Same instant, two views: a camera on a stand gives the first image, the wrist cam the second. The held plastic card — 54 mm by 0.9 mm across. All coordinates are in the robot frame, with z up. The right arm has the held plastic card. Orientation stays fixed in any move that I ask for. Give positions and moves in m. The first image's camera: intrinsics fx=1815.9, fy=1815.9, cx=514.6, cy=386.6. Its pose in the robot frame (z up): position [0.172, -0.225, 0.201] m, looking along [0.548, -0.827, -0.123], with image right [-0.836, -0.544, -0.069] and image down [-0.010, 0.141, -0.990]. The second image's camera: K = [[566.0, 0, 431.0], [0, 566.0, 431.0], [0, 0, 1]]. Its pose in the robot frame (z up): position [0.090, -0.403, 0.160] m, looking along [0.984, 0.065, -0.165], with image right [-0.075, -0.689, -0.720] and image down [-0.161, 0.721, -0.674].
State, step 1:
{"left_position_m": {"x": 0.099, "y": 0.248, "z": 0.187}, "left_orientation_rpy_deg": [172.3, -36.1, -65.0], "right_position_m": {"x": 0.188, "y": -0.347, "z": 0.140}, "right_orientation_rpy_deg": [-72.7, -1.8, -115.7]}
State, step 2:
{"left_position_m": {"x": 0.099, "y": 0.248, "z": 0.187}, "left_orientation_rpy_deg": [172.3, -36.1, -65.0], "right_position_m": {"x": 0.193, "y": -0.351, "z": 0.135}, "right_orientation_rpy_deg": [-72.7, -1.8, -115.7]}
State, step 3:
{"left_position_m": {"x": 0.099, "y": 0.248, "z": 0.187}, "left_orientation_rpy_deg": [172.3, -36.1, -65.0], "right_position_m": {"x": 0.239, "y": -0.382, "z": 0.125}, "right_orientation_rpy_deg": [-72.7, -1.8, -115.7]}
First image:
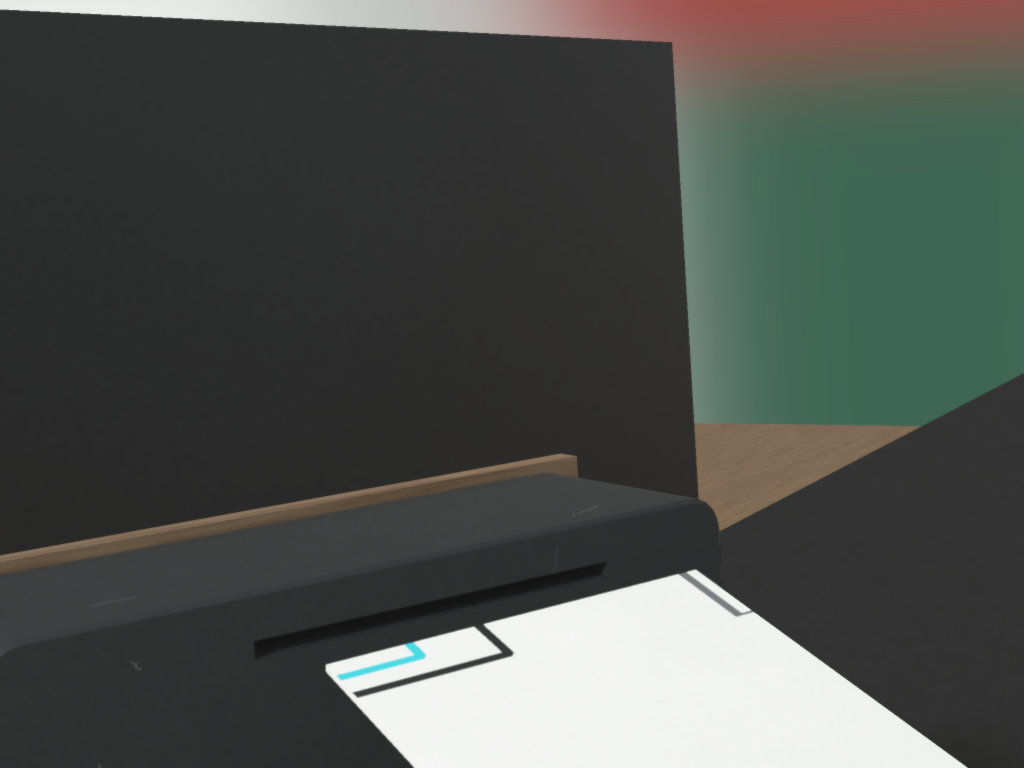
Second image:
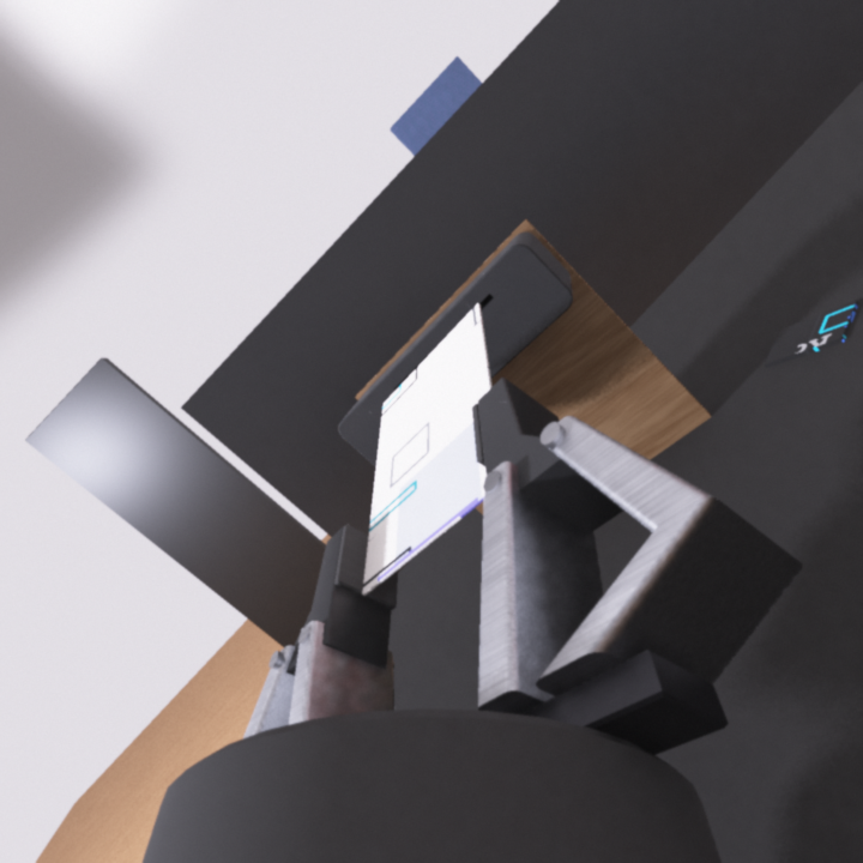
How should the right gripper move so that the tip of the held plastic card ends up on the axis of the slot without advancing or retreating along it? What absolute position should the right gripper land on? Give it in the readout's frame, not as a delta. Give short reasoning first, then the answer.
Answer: Now at {"x": 0.239, "y": -0.382, "z": 0.125}
Move by {"x": 0.000, "y": 0.000, "z": -0.002}
x: 0.239 + 0.000 = 0.239
y: -0.382 + 0.000 = -0.382
z: 0.125 - 0.002 = 0.123
Answer: {"x": 0.239, "y": -0.382, "z": 0.123}
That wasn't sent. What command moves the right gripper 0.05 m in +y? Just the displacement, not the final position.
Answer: {"x": 0.000, "y": 0.050, "z": 0.000}
